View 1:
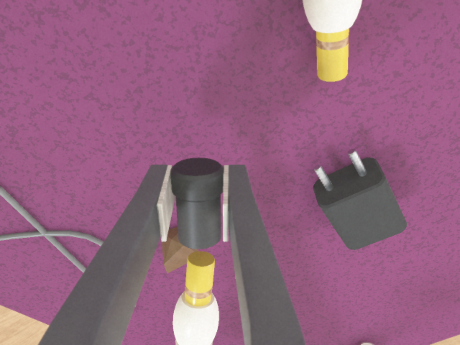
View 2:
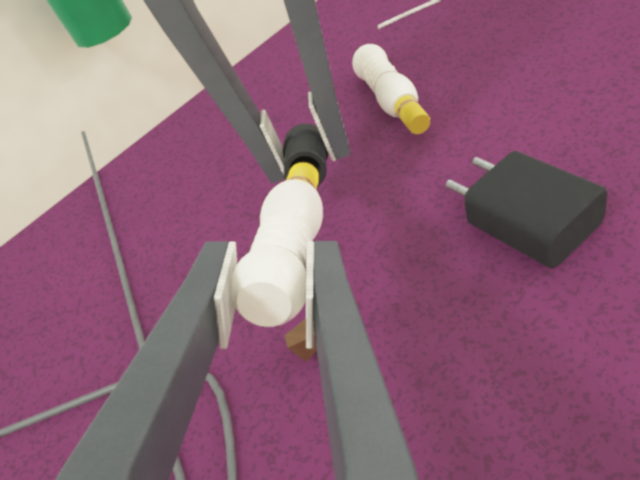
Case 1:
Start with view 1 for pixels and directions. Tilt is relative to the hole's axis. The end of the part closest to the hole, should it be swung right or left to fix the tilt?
It should be swung left.
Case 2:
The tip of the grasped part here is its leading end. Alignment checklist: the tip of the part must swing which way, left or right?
left
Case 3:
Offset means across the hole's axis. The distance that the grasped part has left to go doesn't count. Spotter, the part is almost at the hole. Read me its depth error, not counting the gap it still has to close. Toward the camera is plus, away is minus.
+1.9 mm
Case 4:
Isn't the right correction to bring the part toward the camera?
No
